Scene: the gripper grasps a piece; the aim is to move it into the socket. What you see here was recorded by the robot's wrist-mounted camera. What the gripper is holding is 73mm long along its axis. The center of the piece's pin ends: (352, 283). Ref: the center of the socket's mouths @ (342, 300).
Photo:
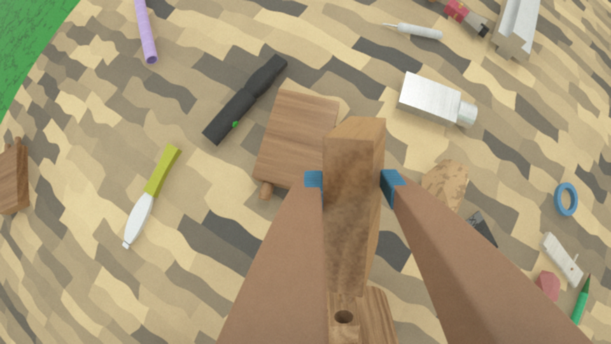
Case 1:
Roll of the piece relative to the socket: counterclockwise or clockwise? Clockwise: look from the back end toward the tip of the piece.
Clockwise

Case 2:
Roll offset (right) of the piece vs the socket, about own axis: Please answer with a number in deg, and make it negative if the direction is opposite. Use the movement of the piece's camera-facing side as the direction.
-18

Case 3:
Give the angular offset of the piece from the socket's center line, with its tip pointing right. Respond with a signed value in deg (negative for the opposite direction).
0

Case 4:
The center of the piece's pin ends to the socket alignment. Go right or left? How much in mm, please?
Left, 4.1 mm

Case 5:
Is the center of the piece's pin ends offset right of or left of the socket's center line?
Right

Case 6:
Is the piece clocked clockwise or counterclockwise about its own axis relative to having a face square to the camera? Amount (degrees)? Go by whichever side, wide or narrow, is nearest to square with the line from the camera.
Clockwise, 10°

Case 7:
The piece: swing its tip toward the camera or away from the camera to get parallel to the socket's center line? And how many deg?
0°

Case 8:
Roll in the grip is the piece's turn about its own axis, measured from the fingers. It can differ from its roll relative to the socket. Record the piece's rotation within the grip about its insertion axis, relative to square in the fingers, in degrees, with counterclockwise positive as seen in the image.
-18°
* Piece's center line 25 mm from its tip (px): (355, 239)
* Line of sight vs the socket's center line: 46°
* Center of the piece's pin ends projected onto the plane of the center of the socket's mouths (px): (350, 300)
